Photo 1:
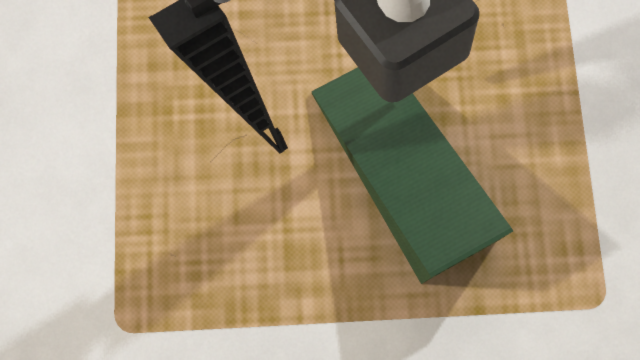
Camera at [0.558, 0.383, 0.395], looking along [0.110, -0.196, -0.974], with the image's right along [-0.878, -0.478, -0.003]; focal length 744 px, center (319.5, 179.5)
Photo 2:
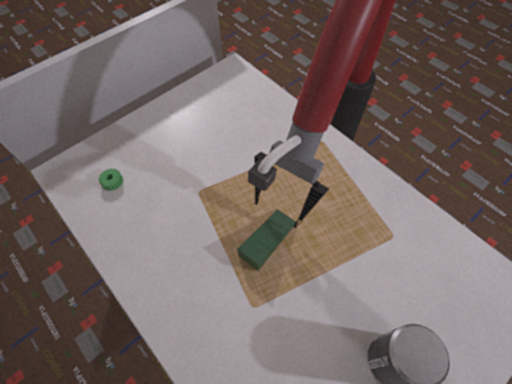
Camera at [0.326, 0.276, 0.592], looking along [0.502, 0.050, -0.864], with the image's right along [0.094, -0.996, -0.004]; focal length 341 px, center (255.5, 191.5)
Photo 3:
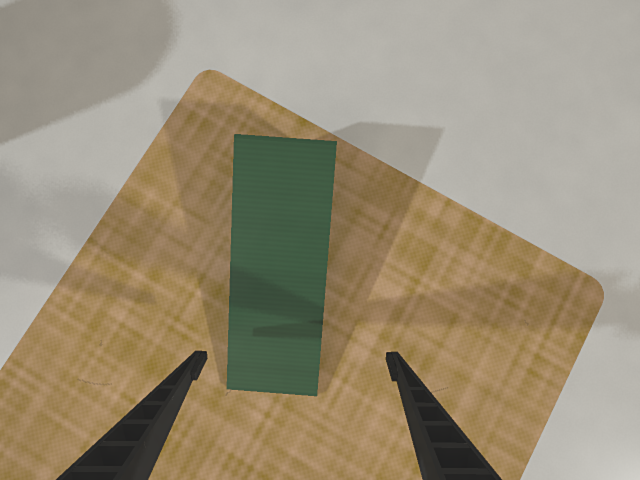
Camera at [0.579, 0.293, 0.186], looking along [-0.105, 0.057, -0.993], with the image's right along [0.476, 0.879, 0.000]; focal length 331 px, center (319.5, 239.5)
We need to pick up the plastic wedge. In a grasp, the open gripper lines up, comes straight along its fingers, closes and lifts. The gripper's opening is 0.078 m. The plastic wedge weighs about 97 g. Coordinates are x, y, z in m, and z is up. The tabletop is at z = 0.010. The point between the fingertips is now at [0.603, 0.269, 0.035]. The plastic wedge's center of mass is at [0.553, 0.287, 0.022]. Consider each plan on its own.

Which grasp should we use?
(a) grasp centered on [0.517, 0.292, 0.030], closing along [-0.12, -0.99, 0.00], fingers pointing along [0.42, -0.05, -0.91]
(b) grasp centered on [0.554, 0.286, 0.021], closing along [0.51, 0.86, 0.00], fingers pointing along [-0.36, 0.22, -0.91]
(b)

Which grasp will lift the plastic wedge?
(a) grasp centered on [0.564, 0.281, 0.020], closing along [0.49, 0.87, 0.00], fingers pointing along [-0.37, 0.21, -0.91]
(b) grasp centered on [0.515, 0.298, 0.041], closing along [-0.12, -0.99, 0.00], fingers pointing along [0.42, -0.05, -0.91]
(a)

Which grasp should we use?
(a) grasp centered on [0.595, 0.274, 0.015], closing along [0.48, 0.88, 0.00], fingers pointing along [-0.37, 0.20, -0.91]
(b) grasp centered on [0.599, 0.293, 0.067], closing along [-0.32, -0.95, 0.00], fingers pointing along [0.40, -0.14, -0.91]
(a)

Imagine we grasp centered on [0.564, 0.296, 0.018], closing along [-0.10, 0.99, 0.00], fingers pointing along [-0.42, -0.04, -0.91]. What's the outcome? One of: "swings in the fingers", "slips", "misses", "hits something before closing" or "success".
hits something before closing

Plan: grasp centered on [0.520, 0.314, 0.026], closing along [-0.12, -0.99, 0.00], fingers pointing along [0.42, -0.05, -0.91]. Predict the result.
It slips out as the fingers close.

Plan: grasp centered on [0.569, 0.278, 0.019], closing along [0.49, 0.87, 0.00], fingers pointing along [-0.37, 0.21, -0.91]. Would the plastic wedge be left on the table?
No.
